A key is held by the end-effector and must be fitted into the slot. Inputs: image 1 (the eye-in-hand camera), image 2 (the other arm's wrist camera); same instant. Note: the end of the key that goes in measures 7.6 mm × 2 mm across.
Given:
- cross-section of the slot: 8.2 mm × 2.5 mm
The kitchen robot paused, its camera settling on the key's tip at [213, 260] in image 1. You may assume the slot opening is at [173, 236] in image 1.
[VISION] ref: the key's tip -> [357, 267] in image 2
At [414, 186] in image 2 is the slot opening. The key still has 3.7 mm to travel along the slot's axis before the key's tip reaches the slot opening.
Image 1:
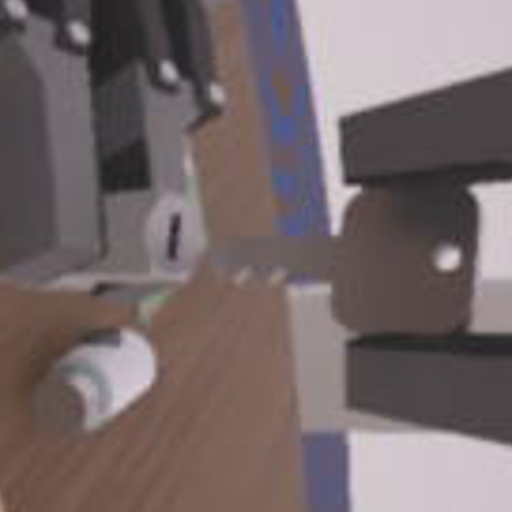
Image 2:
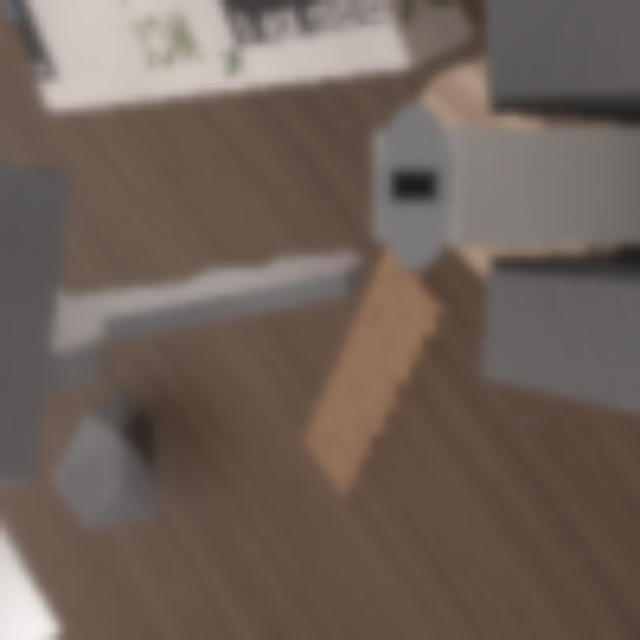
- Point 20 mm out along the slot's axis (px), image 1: [262, 232]
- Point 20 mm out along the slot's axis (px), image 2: [186, 185]
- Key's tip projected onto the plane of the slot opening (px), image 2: [396, 266]
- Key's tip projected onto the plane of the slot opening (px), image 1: [197, 260]
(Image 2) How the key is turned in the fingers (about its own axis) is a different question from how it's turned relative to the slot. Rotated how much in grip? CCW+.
-19°
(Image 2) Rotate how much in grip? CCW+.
+19°
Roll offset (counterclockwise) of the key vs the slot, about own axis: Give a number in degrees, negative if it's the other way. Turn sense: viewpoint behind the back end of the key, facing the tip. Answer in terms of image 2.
-8
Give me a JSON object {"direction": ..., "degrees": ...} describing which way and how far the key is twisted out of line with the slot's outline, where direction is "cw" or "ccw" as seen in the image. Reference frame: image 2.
{"direction": "cw", "degrees": 8}
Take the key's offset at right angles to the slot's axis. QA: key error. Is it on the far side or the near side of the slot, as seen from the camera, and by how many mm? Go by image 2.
Far side, 3.3 mm
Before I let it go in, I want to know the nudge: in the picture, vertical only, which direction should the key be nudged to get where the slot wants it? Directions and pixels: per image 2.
Up
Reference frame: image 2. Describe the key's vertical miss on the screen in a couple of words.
Too far down
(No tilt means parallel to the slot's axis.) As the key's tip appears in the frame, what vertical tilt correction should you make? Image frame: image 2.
Tip tilted down
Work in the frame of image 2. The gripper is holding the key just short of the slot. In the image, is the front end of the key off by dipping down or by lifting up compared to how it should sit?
up
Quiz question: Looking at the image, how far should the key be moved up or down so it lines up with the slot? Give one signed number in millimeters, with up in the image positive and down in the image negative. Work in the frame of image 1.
+4.5 mm
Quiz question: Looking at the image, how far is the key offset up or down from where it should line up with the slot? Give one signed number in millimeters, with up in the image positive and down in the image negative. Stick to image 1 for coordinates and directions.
-4.5 mm
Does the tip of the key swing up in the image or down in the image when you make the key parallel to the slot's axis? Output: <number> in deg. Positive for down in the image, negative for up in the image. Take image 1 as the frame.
1
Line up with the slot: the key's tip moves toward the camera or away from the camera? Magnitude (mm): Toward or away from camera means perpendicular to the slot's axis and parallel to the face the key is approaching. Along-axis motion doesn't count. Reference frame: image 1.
Toward, 5.9 mm
